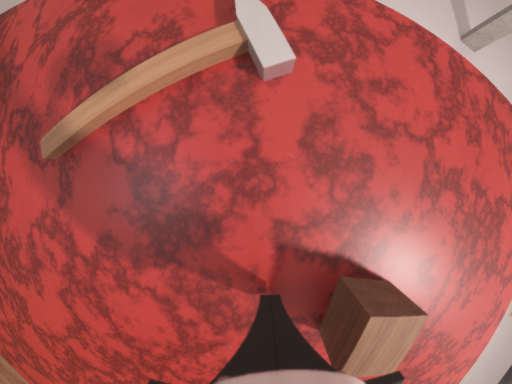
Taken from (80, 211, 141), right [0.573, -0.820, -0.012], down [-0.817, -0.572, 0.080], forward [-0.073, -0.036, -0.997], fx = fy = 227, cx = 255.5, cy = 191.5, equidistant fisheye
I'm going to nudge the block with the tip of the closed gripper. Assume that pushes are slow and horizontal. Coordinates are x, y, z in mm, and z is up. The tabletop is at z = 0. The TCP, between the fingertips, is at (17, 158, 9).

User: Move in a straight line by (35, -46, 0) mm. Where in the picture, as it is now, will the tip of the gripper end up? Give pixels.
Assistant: (352, 292)

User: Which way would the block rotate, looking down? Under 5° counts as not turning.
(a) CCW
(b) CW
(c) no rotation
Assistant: b
